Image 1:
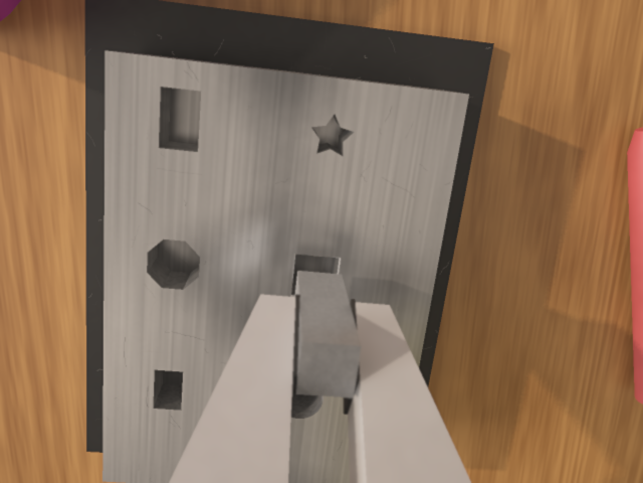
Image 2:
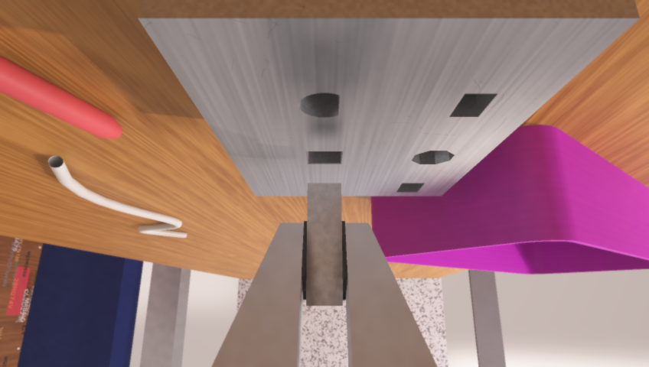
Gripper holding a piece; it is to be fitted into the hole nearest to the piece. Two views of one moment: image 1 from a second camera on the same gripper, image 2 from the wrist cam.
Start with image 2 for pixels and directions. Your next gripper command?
It's lined up and straight, so slide it straight in.
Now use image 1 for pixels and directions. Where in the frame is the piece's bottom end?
x=317, y=293
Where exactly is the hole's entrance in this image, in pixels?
x=315, y=277
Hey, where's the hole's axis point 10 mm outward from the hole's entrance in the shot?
x=317, y=294
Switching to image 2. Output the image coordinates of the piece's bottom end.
x=324, y=187
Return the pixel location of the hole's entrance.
x=324, y=157
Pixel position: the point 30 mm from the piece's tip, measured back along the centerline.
x=324, y=297
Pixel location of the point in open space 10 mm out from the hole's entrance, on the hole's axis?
x=324, y=190
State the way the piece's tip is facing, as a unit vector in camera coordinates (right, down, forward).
[0.00, -0.96, 0.29]
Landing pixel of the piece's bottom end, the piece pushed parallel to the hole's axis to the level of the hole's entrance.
x=324, y=157
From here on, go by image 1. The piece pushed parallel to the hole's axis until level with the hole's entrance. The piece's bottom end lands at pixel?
x=315, y=277
